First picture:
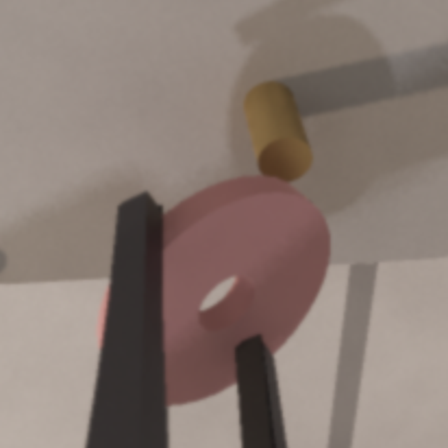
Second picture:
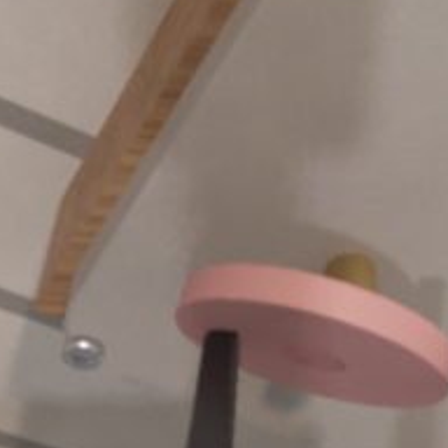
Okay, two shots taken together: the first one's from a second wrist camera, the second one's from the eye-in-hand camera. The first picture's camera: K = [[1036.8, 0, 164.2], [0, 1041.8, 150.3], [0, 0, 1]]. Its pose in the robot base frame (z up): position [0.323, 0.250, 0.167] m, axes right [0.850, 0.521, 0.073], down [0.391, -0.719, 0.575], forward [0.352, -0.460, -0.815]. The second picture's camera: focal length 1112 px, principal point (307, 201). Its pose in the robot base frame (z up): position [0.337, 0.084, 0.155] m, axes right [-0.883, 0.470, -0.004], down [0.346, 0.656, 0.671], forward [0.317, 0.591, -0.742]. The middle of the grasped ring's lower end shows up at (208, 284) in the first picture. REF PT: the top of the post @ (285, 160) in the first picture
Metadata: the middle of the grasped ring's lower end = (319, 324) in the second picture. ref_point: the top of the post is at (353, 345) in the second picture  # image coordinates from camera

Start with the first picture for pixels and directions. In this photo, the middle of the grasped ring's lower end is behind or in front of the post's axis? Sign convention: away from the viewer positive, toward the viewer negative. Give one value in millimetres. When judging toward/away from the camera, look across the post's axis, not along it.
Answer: 9.7

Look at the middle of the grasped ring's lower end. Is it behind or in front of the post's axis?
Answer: Behind

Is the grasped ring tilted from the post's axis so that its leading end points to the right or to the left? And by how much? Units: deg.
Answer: Left, 26.6°

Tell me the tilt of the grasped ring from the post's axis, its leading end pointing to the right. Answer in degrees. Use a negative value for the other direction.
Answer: -26.6

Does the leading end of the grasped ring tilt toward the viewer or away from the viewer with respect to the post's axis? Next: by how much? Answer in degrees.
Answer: Toward, 7.9°

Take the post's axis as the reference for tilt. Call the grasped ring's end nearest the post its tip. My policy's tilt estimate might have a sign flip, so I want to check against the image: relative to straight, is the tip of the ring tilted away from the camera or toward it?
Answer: The tip is tilted toward the camera.

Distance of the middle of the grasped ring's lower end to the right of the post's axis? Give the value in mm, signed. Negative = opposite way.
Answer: -13.7
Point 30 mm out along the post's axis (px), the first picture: (329, 315)
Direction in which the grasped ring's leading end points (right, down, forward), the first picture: [-0.53, -0.51, 0.68]
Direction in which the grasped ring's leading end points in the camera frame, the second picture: [0.26, -0.88, 0.40]
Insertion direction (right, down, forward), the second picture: [0.00, -0.67, 0.74]
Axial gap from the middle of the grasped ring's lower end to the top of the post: 10.3 mm
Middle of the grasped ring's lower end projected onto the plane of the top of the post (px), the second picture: (319, 264)
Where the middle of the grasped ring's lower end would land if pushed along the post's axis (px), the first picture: (201, 234)
